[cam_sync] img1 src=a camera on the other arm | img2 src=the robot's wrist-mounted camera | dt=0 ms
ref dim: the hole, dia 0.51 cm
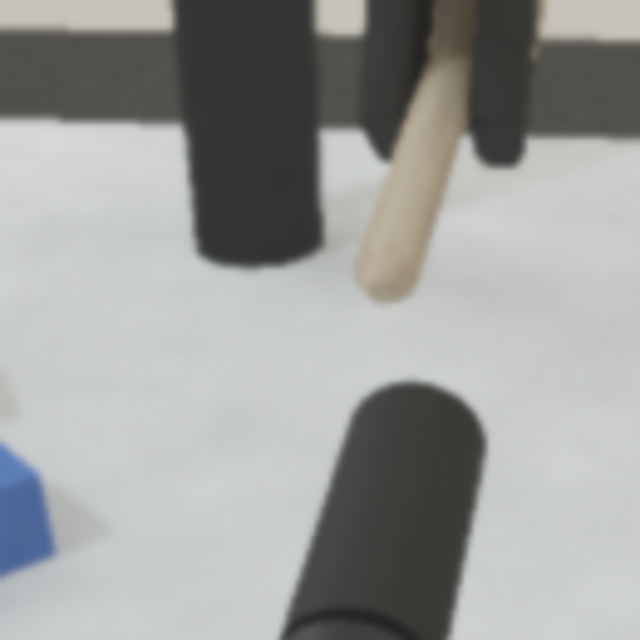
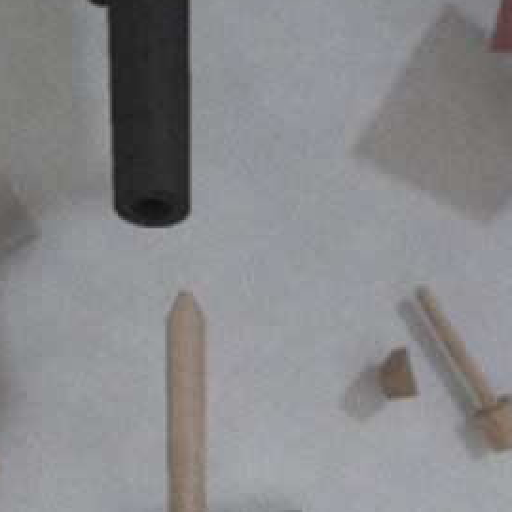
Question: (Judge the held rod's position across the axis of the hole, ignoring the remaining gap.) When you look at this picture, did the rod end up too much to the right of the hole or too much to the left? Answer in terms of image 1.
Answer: left

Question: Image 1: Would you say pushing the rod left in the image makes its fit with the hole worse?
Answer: Yes

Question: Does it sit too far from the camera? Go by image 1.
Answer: No.

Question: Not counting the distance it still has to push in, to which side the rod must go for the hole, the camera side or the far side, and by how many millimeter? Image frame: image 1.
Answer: To the far side, 3.2 mm.

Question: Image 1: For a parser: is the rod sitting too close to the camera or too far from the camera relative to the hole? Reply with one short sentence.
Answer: It is too close to the camera.
